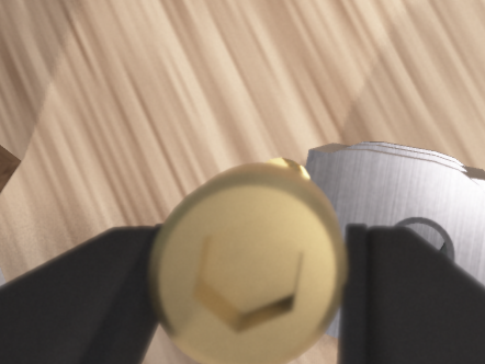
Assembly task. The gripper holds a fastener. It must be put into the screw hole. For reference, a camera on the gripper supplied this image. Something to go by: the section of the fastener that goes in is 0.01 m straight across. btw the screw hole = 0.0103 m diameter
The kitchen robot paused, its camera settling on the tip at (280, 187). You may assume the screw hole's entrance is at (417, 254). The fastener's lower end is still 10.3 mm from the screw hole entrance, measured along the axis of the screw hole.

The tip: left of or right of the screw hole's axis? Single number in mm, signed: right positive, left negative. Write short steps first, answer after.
Tip at (280, 187), screw hole at (417, 254)
Gap along the axis ≈ 10.3 mm
Pushed straight in, it lands at (295, 180)
Its miss has a component of 123.0 px left
Scale that way ≈ 5.57 px/mm
Offset = 123.0 / 5.57 = 22.1 mm
Answer: -22.1
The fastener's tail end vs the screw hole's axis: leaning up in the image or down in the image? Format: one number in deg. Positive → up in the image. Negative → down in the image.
0
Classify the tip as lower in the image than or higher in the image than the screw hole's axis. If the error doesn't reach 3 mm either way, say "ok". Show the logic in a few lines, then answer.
Tip at (280, 187), screw hole at (417, 254)
Gap along the axis ≈ 10.3 mm
Pushed straight in, it lands at (295, 180)
Its miss has a component of 71.5 px up in the image
Scale that way ≈ 5.75 px/mm
Offset = 71.5 / 5.75 = 12.4 mm
Answer: Higher
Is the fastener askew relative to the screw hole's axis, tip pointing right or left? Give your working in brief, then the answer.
Tip at (280, 187)
50 mm back along its center line: (252, 262)
If it were straight, that would be at (128, 258)
The difference has a component of 119.0 px right
At about 11.46 px/mm, that's 119.0 / 11.46 = 10.4 mm
Its tail end leans asin(10.4 / 50) = 12° that way, so its tip points left
Answer: Left
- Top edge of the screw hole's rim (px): (417, 224)
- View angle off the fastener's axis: 7°
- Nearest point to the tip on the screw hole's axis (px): (415, 269)
